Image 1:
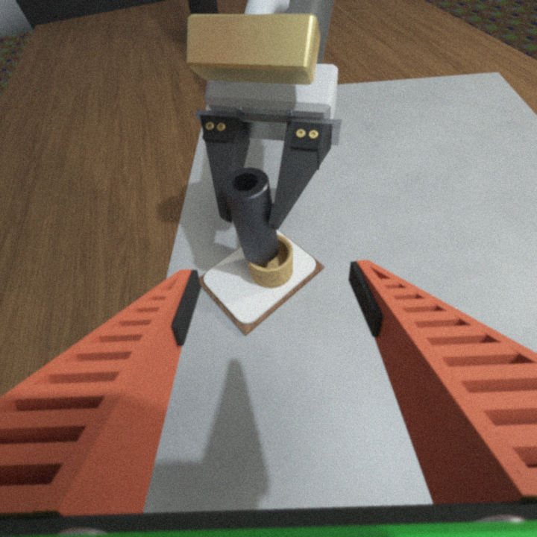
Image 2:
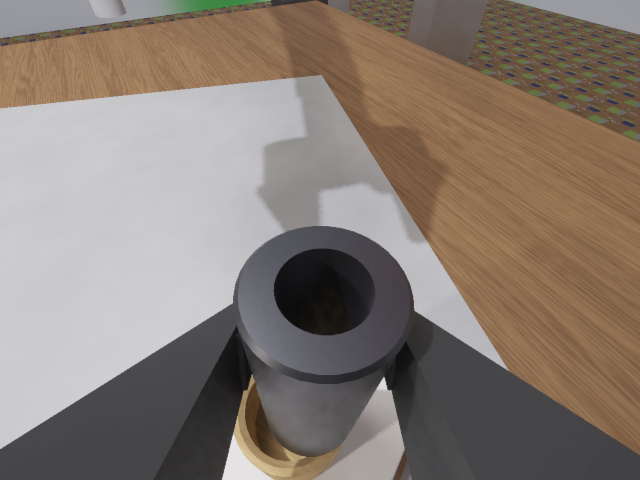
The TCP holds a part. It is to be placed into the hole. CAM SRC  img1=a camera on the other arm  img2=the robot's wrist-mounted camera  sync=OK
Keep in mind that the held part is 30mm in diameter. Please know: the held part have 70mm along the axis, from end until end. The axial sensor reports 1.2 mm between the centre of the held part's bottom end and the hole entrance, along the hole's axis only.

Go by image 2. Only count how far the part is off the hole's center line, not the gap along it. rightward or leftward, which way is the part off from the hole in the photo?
rightward

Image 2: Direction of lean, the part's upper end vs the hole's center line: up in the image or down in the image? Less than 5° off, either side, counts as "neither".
neither

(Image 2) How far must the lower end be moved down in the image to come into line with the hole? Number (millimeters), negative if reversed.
0.2

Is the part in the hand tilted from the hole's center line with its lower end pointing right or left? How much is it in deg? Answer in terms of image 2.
Left, 3°

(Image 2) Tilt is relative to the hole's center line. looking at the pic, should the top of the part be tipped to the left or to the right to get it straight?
left
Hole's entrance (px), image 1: [269, 251]
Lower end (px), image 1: [261, 249]
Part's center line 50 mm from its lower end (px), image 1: [250, 205]
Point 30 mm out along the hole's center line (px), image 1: [266, 227]
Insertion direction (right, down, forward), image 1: [0.08, 0.54, 0.84]
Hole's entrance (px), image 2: [290, 404]
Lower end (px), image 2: [311, 402]
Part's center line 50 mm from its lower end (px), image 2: [318, 337]
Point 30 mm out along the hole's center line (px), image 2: [282, 373]
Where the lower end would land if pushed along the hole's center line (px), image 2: [311, 403]
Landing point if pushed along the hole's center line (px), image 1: [261, 250]

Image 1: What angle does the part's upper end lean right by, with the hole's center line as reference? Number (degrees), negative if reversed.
-3
